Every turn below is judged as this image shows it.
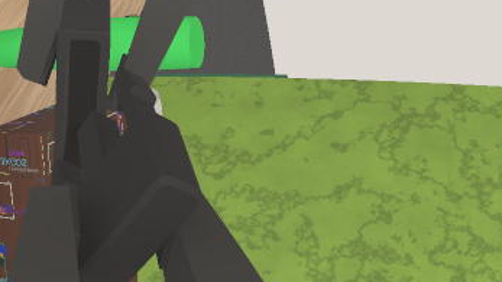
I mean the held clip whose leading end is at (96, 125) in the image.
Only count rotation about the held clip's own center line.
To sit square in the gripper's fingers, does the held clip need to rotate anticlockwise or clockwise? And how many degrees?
29 degrees anticlockwise
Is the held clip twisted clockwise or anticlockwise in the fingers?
clockwise
